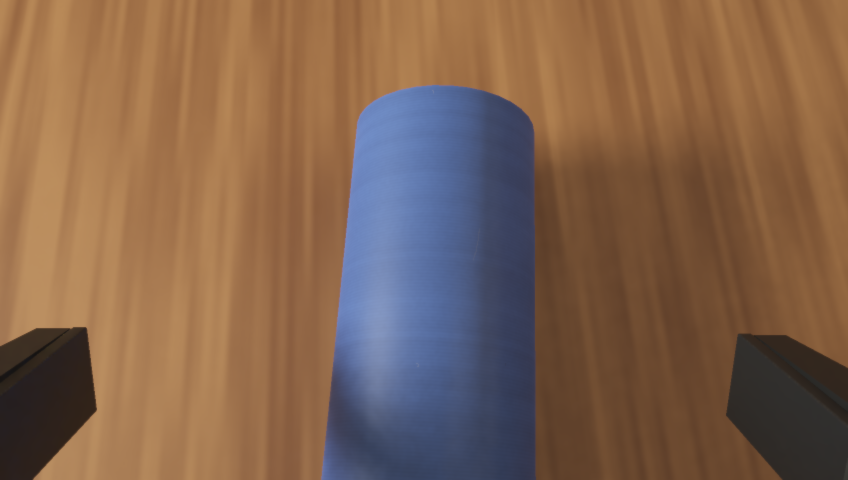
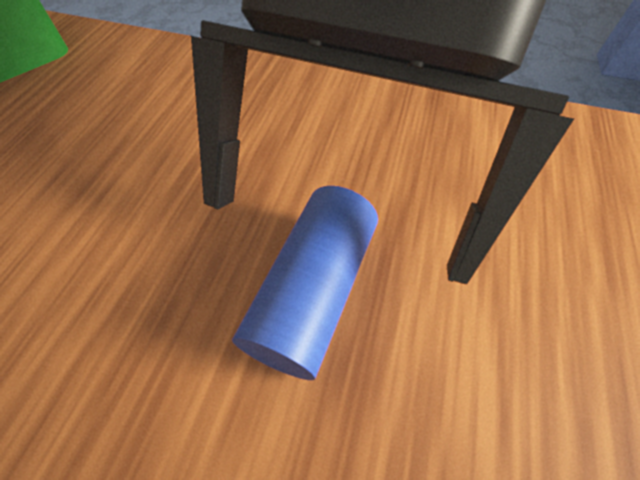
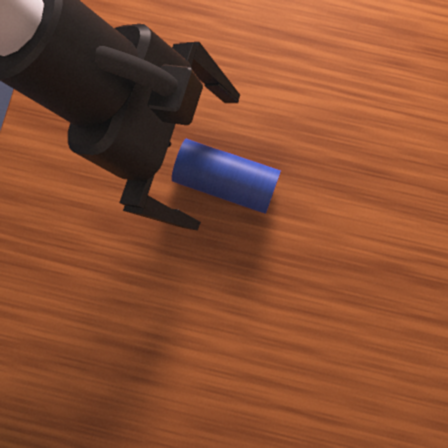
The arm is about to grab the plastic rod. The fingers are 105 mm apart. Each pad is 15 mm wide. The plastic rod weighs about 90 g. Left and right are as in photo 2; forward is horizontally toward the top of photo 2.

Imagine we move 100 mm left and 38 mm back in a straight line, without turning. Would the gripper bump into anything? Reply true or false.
true
